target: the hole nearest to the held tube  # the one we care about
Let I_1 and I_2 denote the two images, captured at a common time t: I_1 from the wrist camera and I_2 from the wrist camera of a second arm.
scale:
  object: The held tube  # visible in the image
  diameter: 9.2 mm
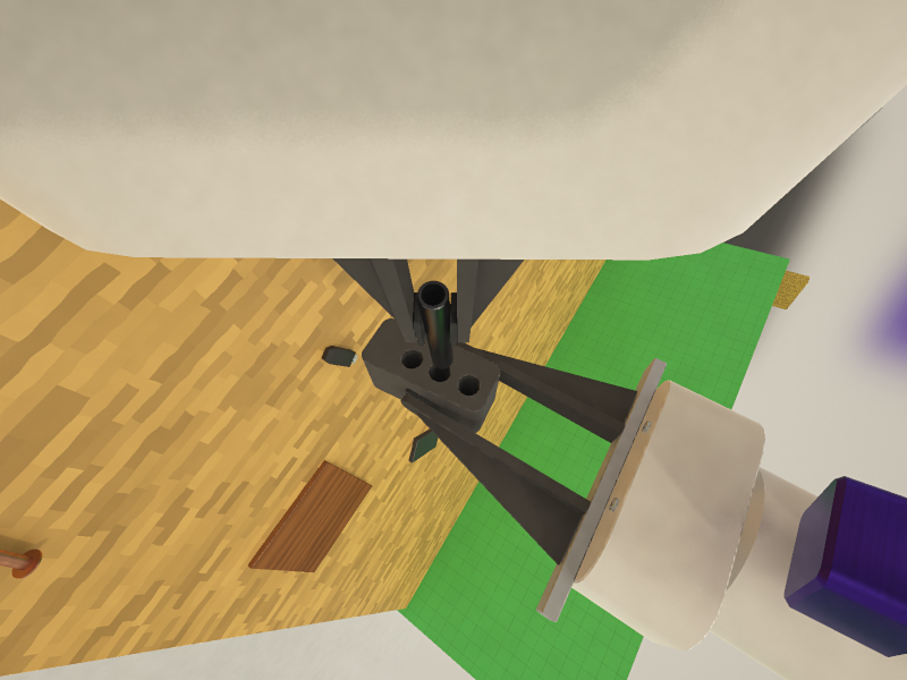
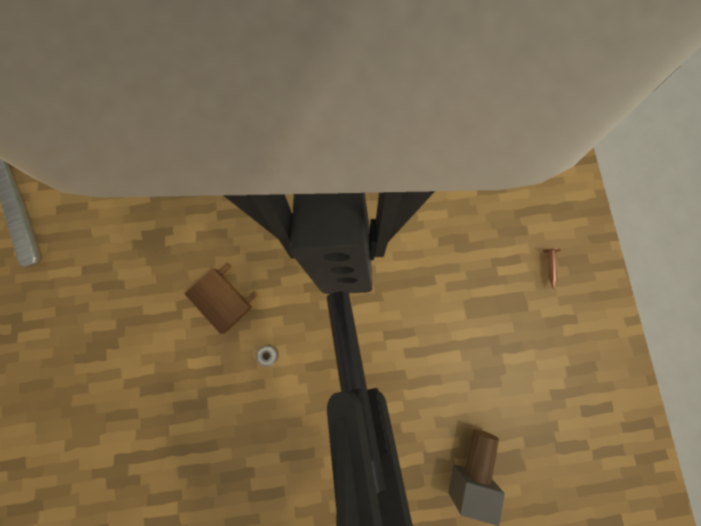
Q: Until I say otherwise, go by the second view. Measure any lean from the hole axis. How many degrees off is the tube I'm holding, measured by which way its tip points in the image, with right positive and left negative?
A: -9°
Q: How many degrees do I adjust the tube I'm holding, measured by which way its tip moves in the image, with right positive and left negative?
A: 9°
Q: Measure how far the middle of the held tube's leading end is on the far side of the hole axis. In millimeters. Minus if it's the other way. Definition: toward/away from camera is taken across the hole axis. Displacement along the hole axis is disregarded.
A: -0.6
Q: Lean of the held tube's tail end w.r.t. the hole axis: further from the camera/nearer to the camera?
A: nearer
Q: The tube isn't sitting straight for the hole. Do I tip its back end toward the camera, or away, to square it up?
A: Away
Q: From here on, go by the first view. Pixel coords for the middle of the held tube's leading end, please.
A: (442,358)
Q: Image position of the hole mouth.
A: (439,371)
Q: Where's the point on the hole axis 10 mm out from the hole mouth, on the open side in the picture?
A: (439,361)
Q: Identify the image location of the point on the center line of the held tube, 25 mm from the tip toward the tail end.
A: (439,340)
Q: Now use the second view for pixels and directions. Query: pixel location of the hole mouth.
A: (342,270)
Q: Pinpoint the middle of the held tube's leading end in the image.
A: (337,295)
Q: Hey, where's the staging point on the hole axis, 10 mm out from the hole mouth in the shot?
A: (342,294)
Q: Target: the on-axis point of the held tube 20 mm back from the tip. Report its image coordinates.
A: (346,346)
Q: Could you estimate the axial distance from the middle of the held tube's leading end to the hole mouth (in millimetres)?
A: 10.7
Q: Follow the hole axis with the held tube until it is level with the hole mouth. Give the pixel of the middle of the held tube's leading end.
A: (338,270)
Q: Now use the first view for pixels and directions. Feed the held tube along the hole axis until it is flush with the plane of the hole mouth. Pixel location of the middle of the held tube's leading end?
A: (443,369)
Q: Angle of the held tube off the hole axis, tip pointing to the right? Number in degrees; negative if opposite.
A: 1
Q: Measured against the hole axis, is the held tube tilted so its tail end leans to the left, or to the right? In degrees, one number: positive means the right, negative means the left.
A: -1
